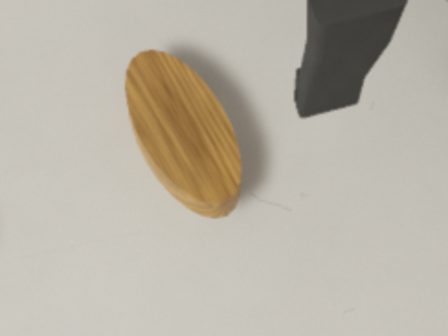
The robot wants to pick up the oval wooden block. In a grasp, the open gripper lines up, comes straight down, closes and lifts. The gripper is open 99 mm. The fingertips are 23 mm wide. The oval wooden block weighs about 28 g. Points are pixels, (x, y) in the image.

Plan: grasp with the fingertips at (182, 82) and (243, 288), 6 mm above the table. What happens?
A finger hits the oval wooden block on the way in.
